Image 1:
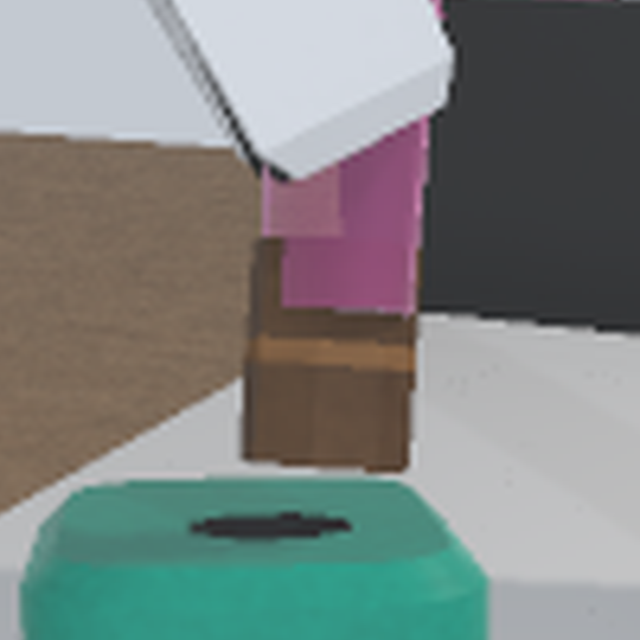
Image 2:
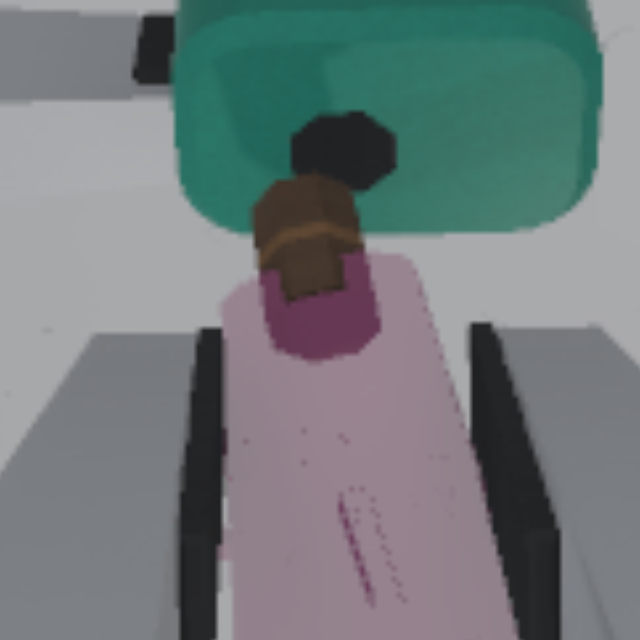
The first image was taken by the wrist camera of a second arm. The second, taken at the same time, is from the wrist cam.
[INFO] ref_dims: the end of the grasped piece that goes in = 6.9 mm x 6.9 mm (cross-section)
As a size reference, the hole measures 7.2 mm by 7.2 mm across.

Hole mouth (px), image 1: [269, 526]
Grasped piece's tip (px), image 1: [323, 467]
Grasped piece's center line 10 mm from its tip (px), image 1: [337, 239]
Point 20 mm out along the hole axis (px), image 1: [258, 79]
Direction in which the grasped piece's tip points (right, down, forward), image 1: [-0.07, 1.00, -0.04]
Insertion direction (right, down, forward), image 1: [0.03, 1.00, 0.07]
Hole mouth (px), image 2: [342, 153]
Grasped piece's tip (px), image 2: [303, 209]
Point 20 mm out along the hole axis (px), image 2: [355, 378]
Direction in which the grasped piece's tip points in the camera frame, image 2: [-0.09, -0.61, 0.79]
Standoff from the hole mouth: 3 mm
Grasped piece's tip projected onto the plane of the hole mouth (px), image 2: [302, 179]
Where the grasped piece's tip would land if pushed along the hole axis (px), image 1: [324, 534]
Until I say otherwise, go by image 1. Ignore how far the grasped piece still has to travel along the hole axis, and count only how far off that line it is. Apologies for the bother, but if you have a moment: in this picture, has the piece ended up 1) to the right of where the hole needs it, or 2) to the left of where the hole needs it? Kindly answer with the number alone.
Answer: 1
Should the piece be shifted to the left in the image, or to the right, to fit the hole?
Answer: It should be shifted to the left.
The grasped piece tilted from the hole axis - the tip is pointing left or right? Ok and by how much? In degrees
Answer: Left, 5°
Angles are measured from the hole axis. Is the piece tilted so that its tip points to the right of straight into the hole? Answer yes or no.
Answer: no
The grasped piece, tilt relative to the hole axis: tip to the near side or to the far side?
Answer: Near side
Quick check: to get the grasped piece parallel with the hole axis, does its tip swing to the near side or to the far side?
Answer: Far side
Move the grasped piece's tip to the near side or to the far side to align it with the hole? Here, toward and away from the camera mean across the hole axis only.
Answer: Far side
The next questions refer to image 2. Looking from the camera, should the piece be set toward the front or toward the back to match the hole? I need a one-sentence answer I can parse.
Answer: It should be set toward the front.
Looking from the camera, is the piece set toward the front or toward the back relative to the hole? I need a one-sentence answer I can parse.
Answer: It is set toward the back.
